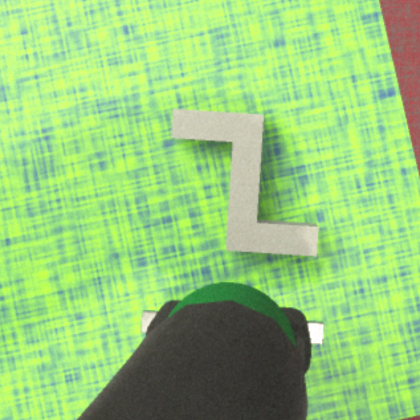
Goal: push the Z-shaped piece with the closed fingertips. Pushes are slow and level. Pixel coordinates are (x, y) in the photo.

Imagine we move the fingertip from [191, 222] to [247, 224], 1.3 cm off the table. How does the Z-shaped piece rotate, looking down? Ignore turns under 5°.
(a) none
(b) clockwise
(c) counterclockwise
c
